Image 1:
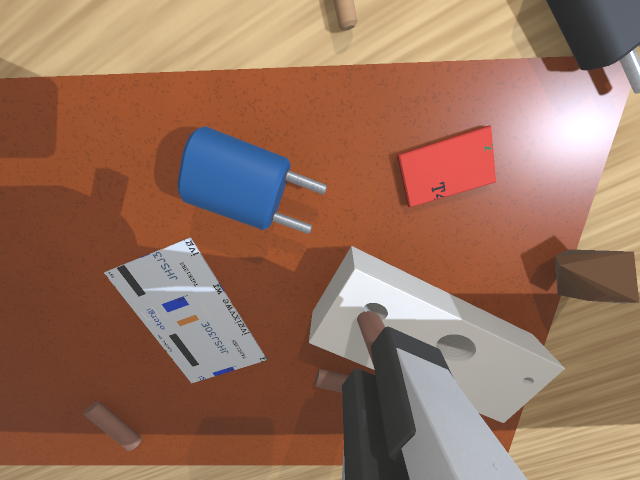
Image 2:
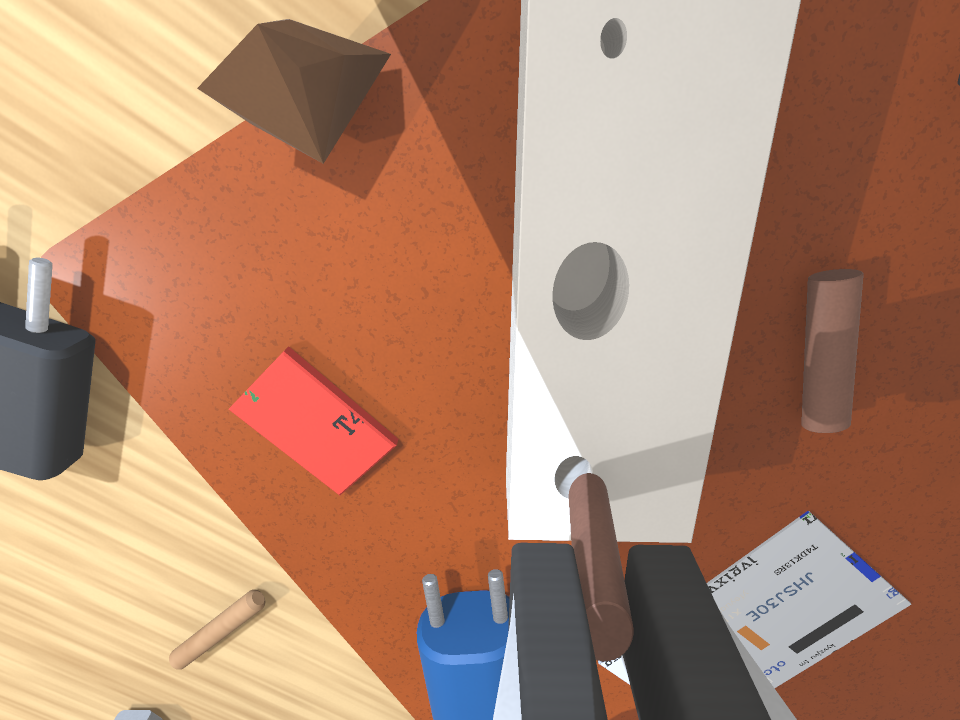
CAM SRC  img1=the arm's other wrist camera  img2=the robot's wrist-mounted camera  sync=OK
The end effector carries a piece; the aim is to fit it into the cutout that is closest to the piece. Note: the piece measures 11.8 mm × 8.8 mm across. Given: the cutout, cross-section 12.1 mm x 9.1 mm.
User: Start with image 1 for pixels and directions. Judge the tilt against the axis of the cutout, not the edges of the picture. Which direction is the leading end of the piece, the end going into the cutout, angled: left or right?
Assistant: left
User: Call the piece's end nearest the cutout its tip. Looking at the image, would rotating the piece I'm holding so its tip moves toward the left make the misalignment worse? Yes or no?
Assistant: Yes
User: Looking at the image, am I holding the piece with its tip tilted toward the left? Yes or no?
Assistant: Yes
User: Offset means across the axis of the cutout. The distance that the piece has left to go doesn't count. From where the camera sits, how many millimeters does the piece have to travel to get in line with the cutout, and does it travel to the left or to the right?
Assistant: 3.4 mm, to the right
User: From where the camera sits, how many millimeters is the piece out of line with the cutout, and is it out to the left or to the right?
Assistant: 3.4 mm, to the left
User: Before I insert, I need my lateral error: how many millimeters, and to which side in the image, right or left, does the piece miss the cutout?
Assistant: 3.4 mm, left
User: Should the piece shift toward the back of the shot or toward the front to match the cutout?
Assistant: Toward the front
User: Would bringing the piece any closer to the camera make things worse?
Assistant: No
